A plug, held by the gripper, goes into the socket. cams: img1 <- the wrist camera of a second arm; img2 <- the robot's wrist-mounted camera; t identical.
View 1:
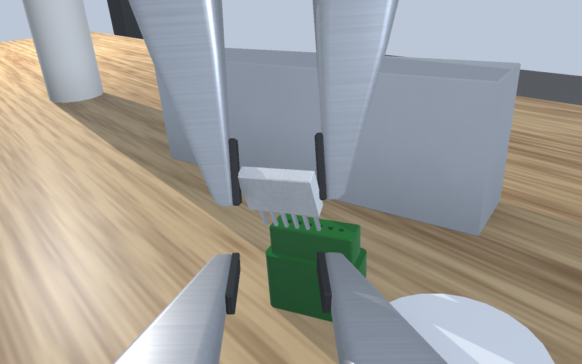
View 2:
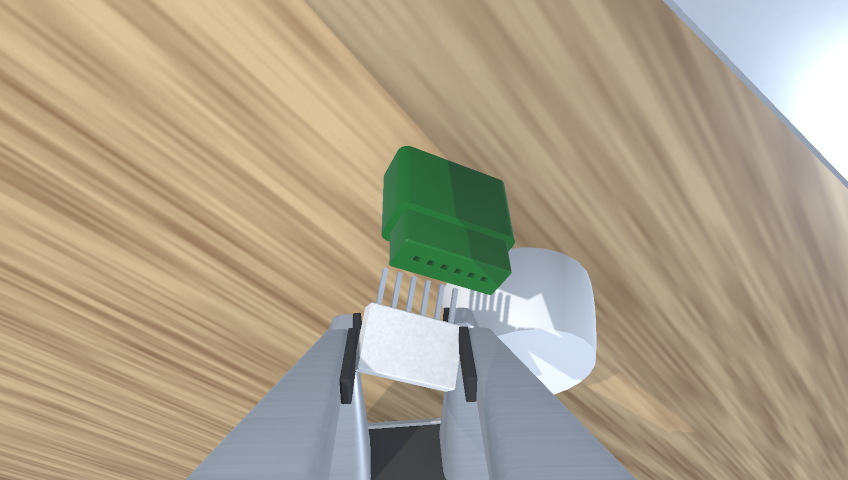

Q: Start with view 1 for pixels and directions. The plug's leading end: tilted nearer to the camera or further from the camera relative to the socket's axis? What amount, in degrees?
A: Further, 20°
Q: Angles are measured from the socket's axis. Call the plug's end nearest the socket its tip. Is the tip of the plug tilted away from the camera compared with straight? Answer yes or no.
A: yes
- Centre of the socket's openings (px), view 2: x=451, y=269
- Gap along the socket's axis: 1.1 mm
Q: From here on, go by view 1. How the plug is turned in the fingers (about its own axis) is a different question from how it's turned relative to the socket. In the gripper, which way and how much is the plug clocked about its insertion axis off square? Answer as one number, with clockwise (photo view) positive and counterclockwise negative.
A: 21°
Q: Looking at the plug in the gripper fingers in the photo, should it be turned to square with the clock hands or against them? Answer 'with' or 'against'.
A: against
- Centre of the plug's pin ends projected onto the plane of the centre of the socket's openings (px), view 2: x=421, y=275
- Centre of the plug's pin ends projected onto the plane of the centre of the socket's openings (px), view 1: x=292, y=229
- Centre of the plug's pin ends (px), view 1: x=292, y=226
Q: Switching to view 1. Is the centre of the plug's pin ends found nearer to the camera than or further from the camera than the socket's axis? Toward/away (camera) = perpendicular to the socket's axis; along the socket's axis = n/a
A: Nearer
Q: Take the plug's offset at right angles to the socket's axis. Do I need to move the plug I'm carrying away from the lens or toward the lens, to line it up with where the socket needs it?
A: I need to move it away from the lens.
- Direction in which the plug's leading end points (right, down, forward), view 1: [0.22, 0.69, 0.69]
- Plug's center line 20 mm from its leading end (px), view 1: x=276, y=181
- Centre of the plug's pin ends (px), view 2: x=421, y=279
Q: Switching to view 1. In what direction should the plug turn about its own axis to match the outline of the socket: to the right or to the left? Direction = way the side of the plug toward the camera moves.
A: Left
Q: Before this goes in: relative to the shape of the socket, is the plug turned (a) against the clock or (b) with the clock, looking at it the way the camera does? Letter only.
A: a
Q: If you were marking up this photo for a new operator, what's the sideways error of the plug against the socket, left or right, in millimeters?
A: Left, 6.9 mm
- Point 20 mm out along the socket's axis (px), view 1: x=311, y=166
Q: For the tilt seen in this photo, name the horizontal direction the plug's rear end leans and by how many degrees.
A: Left, 9°
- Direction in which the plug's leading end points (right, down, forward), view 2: [0.15, -0.90, 0.40]
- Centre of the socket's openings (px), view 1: x=314, y=225
